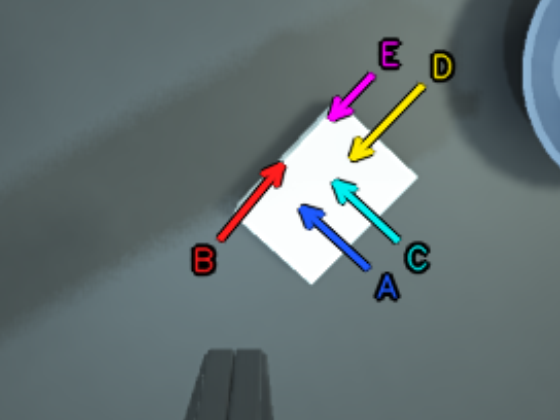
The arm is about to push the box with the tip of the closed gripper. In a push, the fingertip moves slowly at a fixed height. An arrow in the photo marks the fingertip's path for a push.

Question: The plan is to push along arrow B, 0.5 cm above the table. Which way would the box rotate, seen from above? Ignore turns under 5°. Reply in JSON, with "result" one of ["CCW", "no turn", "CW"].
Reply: {"result": "CW"}
